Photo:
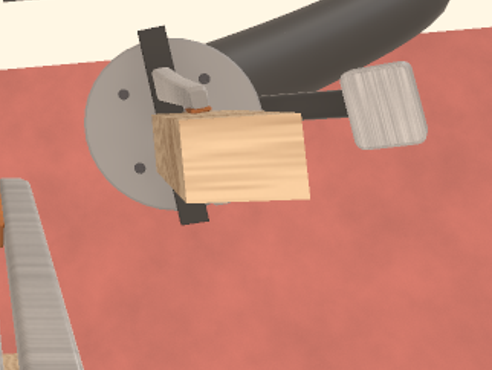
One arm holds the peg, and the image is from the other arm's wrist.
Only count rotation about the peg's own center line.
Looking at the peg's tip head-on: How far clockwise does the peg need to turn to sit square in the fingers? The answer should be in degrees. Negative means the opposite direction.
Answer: -7
